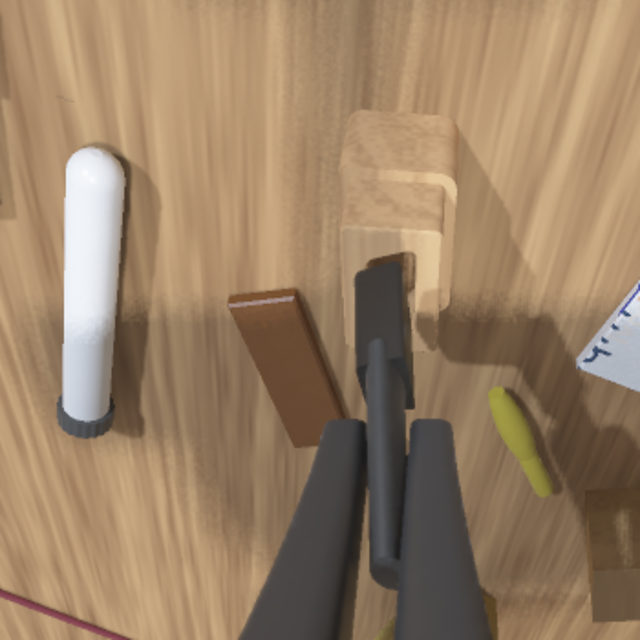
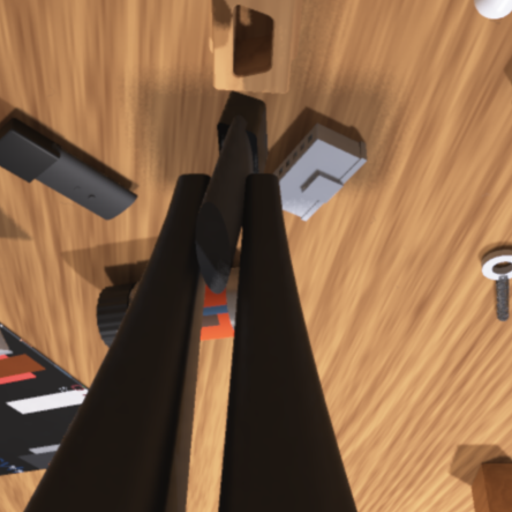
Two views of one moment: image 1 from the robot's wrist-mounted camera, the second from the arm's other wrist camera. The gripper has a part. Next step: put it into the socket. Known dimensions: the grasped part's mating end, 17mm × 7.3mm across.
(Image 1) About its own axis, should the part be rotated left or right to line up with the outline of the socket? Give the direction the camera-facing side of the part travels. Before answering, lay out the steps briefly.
Across its tip, its midline runs from (360, 294) to (405, 291)
Matched to the socket, that would run from (360, 293) to (406, 293)
So it's rolled about 6° left
Answer: right
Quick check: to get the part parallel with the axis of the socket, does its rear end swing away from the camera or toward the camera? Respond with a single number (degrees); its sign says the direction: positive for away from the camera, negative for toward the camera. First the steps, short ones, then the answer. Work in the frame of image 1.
Tip at (383, 293)
30 mm back along its center line: (388, 475)
If it were straight, that would be at (366, 439)
The difference has a component of 42.4 px away from the camera
At about 4.75 px/mm, that's 42.4 / 4.75 = 8.9 mm
Its rear end leans asin(8.9 / 30) = 17° that way, so its tip points toward the camera
Answer: -17
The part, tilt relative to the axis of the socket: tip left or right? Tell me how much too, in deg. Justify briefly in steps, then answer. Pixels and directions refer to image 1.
Tip at (383, 293)
30 mm back along its center line: (388, 475)
If it were straight, that would be at (366, 439)
The difference has a component of 25.5 px right
At about 7.39 px/mm, that's 25.5 / 7.39 = 3.5 mm
Its rear end leans asin(3.5 / 30) = 7° that way, so its tip points left
Answer: left, 7°
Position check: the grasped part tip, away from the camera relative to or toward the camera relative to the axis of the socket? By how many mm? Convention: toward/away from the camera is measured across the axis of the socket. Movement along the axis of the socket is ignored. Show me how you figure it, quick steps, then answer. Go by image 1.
Image 1: tip at (383, 293), socket at (391, 294)
Image 2: tip at (249, 128), socket at (252, 43)
Let g be the gap along the axis, d the offset away from image 1's camera, and s the offset to the right in image 1
s ≈ -1.3 mm
In image 1 it looks 0.0 mm out along the axis: 0.63 g + 0.77 d + 0.01 s = 0.0
In image 2 it looks 17.0 mm out along the axis: 0.6 g - 0.8 d - 0.04 s = 17.0
Solving: g = 13.5 mm, d = -11.0 mm
Answer: toward, 11.0 mm
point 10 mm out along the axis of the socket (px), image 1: (387, 333)
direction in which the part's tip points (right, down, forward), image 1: [-0.06, -0.93, 0.36]
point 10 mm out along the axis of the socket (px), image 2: (250, 74)
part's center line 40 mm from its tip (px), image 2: (217, 234)
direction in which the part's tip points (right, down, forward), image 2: [0.07, -0.53, 0.84]
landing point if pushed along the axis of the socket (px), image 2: (252, 85)
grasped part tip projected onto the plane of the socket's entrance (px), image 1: (389, 239)
